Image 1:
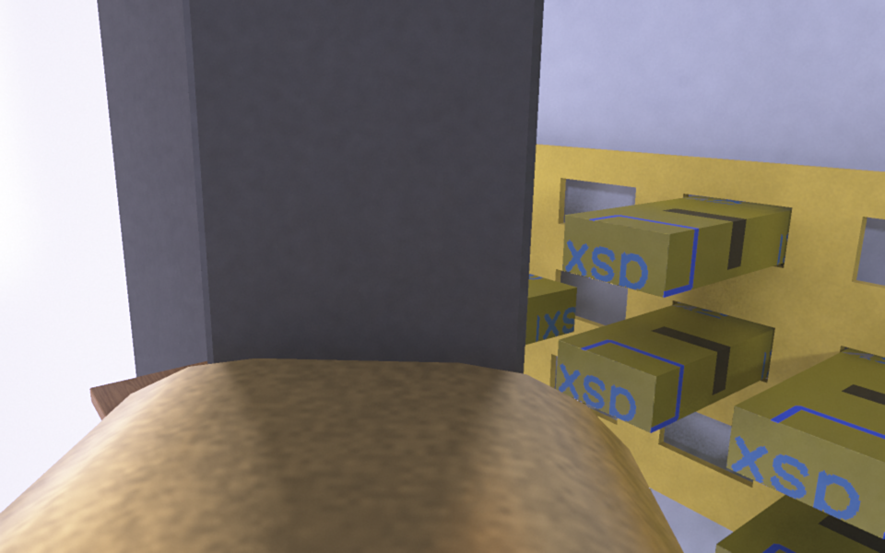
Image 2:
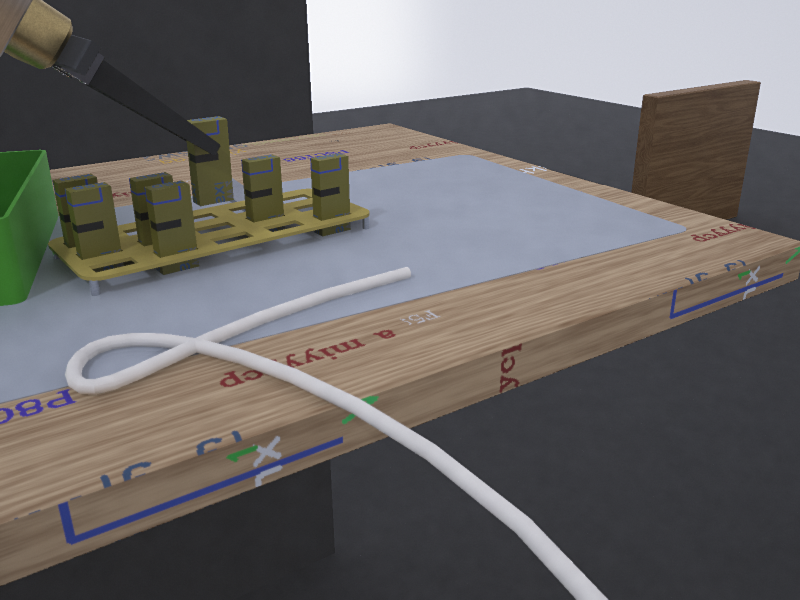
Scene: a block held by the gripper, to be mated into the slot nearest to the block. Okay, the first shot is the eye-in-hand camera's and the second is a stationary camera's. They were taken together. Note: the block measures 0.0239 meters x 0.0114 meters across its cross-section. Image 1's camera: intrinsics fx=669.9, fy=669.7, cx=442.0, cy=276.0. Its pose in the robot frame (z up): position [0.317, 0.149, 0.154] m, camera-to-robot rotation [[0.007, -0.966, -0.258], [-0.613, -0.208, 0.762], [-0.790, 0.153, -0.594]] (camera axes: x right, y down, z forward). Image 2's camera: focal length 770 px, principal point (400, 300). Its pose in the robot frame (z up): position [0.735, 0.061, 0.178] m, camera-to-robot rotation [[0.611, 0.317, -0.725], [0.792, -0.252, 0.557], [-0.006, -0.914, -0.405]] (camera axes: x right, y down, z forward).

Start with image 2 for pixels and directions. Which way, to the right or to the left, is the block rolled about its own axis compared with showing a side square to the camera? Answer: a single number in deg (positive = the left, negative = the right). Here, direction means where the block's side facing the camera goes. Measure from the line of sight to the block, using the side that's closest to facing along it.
-24
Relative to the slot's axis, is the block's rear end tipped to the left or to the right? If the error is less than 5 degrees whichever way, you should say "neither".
neither
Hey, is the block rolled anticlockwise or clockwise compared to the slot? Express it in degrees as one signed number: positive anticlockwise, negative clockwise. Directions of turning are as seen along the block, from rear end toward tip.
0
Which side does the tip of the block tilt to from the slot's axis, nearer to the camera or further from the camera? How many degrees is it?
Further, 1 degree
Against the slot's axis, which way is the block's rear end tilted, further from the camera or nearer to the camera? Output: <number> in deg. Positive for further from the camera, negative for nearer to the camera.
-1
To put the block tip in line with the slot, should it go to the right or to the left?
Left
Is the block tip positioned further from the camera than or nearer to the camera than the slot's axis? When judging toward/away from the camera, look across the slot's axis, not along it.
Nearer
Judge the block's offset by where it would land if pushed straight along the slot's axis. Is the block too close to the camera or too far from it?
Too close
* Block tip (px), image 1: (540, 298)
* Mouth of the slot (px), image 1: (588, 300)
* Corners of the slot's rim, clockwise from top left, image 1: (555, 268), (628, 288), (624, 335), (553, 311)
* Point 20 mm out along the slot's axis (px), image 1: (537, 314)
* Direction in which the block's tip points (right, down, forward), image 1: [0.79, -0.13, 0.59]
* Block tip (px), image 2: (213, 201)
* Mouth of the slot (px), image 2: (214, 227)
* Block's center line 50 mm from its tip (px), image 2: (206, 125)
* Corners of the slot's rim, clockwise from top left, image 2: (193, 229), (227, 221), (236, 226), (201, 234)
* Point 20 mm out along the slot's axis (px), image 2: (211, 199)
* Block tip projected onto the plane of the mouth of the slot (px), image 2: (216, 229)
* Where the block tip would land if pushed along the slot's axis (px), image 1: (591, 286)
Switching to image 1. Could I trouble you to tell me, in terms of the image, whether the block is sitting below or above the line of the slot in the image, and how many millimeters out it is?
Above, 3.7 mm
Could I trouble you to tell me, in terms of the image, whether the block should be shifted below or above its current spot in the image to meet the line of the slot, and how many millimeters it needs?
Below, 3.7 mm
